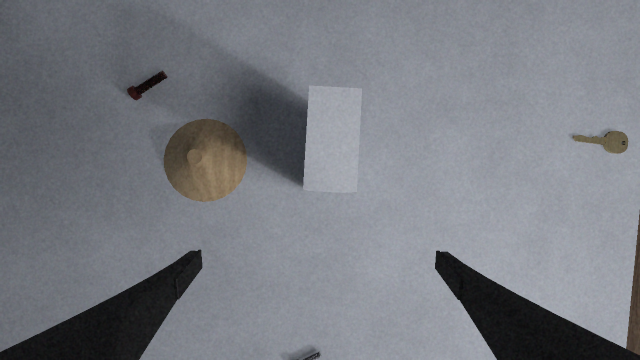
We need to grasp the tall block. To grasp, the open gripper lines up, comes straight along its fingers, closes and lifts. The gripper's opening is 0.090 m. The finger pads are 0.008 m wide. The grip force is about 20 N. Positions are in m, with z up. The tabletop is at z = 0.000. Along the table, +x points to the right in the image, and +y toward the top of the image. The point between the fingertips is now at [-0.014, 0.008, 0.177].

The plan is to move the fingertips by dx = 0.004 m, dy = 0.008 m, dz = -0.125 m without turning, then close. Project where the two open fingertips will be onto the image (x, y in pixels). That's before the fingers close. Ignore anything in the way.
[265, 216] and [382, 217]

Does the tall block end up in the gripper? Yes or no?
No
